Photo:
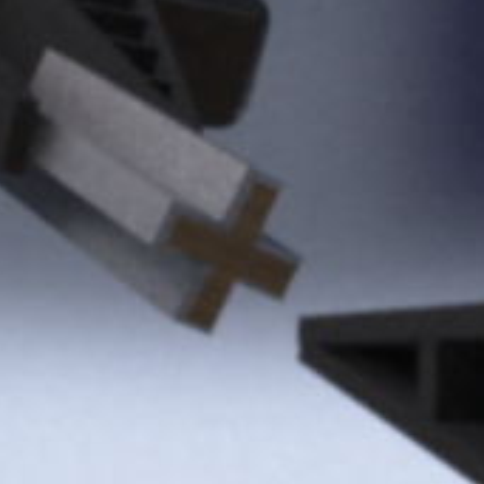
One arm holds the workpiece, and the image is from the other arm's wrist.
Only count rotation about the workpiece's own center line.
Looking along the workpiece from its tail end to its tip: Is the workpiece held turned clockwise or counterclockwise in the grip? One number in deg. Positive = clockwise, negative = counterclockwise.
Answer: -14
